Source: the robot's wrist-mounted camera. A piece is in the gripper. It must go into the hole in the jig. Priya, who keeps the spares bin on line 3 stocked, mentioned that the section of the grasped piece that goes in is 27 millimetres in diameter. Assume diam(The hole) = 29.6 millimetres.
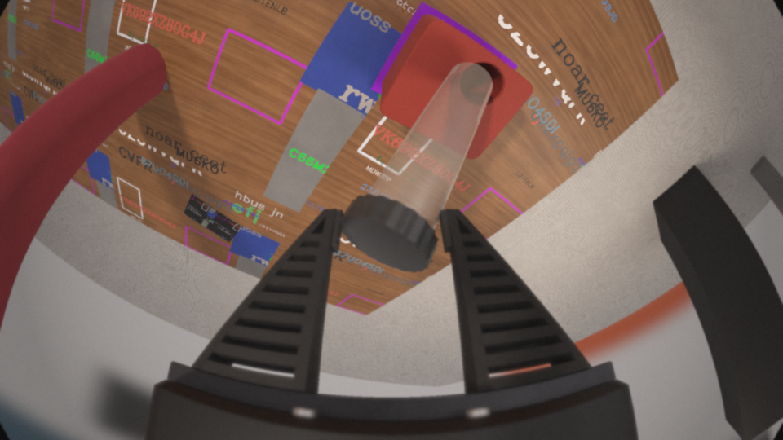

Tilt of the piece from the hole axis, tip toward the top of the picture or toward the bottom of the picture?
Up
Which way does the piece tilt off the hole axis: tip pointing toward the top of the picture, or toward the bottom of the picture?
Up
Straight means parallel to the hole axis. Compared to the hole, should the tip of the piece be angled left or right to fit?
Left.
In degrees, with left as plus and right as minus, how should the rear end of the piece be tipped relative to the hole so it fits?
-26°
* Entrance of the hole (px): (482, 84)
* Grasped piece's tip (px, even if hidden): (470, 81)
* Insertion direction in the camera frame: [0.00, -0.73, 0.68]
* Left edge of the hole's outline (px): (460, 82)
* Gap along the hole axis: 10.8 mm
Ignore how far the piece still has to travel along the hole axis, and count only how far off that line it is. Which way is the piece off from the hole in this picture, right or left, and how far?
Left, 11.1 mm
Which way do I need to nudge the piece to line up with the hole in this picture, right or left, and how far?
Right, 11.1 mm
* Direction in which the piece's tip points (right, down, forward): [0.43, -0.78, 0.45]
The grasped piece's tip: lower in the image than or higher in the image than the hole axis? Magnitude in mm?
Higher, 4.3 mm
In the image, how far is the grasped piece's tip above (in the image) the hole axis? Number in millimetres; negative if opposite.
4.3
